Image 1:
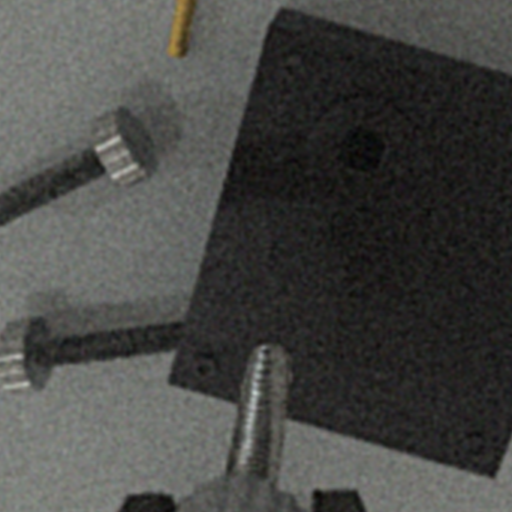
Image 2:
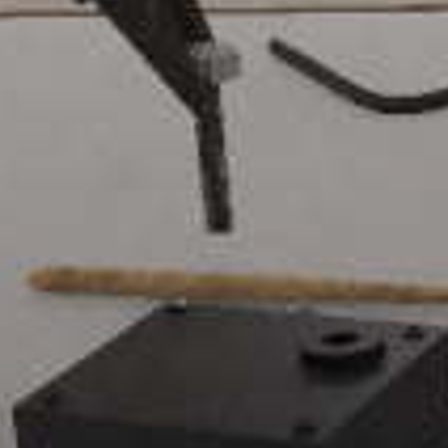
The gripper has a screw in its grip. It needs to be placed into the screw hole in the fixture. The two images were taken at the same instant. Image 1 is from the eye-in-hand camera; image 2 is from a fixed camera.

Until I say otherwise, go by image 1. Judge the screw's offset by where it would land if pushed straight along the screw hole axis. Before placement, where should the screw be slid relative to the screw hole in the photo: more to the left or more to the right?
It should be slid more to the right.
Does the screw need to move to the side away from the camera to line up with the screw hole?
No
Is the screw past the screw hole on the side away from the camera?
Yes
